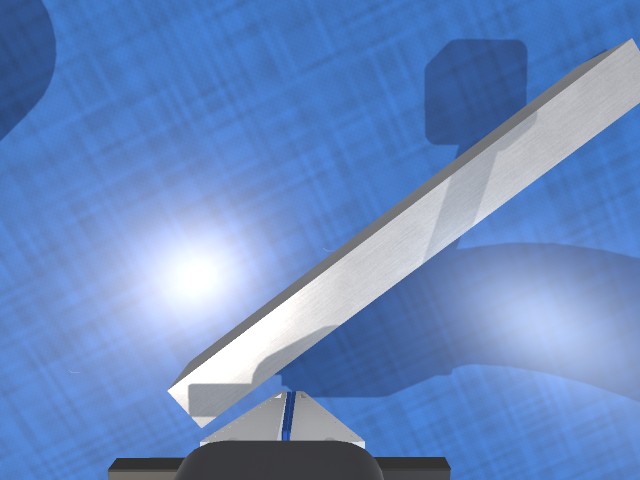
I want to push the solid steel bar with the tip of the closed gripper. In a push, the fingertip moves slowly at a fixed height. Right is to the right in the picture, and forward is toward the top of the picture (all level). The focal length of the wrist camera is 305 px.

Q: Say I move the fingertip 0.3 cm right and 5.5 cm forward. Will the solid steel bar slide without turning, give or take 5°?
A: No.

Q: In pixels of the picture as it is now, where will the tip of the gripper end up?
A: (296, 296)

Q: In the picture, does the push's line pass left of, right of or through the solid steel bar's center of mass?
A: Left of it

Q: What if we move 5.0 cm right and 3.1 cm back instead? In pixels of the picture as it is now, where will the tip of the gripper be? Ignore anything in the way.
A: (383, 449)

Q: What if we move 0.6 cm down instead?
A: (292, 390)
